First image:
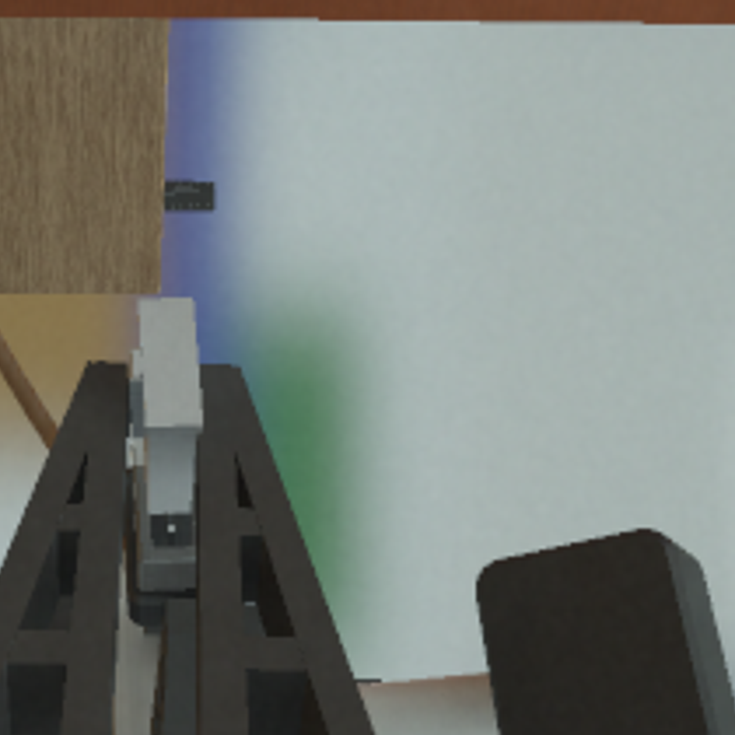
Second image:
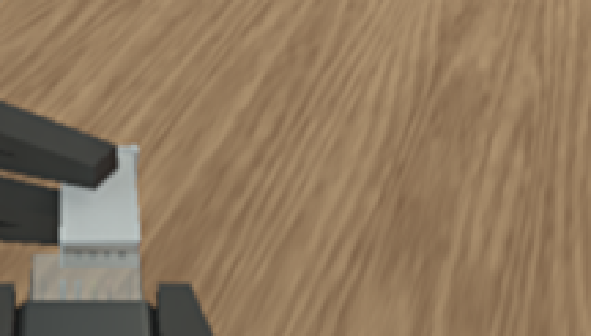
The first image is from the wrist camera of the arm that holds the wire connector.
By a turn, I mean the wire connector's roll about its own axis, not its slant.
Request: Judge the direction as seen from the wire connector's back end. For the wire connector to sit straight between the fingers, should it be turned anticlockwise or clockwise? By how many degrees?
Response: Clockwise, 5°
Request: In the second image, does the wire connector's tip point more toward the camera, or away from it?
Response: Toward
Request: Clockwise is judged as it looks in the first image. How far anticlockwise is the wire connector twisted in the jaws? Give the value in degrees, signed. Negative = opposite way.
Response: 5
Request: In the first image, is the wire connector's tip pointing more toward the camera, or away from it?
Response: Away
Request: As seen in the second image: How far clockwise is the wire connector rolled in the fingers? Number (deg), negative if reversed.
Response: 5
